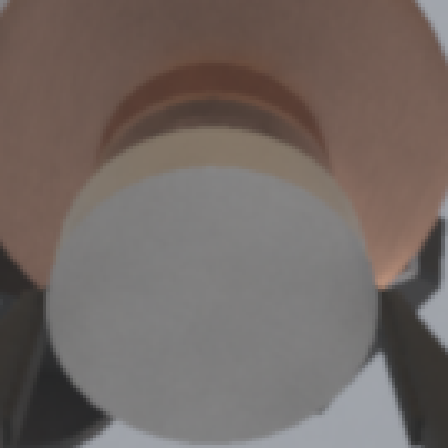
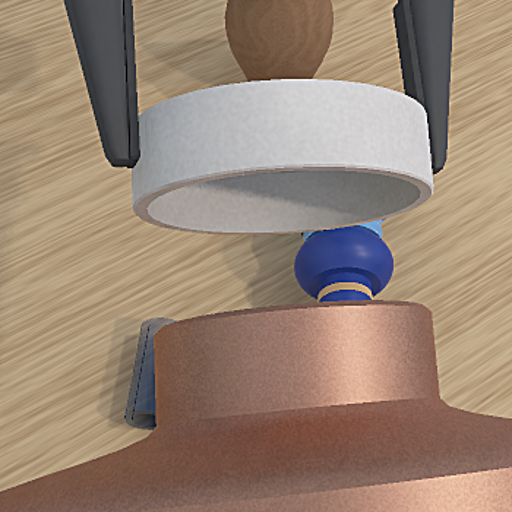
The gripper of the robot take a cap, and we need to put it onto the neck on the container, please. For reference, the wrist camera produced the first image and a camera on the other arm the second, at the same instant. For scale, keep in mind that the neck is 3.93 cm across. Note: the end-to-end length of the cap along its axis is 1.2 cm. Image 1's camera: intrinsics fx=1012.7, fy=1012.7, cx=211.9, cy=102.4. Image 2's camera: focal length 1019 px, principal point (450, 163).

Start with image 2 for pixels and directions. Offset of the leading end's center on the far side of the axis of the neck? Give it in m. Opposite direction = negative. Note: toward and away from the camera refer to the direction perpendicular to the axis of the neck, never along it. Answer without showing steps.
0.0001
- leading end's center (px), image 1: (212, 266)
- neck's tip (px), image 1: (212, 208)
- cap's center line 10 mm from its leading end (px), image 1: (212, 306)
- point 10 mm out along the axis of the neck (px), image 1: (212, 240)
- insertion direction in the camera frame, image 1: [0.00, -0.39, 0.92]
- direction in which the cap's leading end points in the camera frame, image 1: [-0.01, -0.39, 0.92]
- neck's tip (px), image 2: (295, 320)
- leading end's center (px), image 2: (287, 205)
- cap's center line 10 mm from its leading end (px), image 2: (283, 140)
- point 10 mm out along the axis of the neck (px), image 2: (291, 251)
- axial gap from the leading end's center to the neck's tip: 0.0171 m
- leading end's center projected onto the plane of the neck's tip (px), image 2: (294, 320)
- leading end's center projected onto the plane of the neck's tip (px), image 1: (211, 207)
